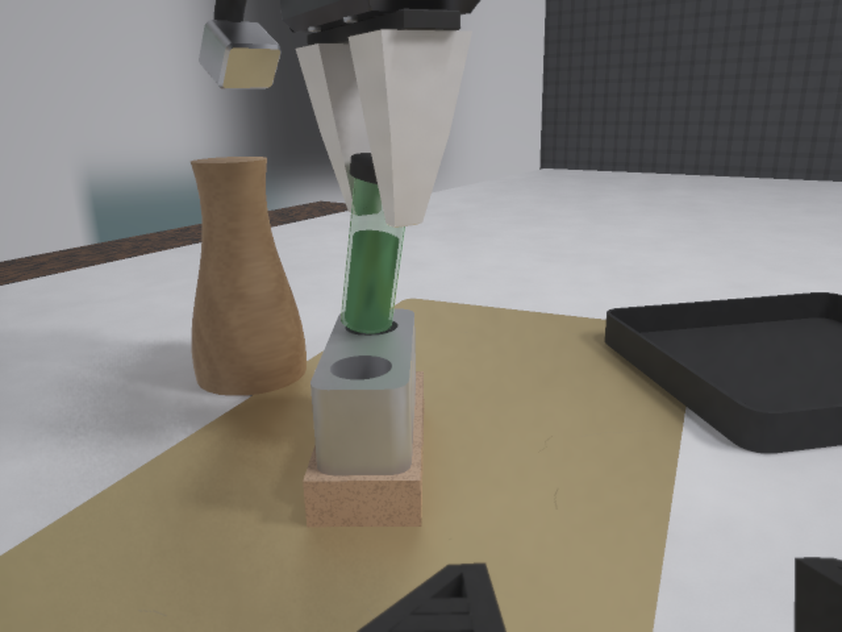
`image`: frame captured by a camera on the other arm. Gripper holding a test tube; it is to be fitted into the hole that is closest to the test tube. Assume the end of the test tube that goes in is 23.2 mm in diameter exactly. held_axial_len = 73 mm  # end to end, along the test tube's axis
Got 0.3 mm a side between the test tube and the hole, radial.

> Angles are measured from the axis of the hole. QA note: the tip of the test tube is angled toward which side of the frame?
Left
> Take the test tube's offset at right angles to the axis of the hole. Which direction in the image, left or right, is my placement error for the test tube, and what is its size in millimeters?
Left, 2 mm
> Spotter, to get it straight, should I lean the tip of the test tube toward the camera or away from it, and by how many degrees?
Toward the camera, 8°
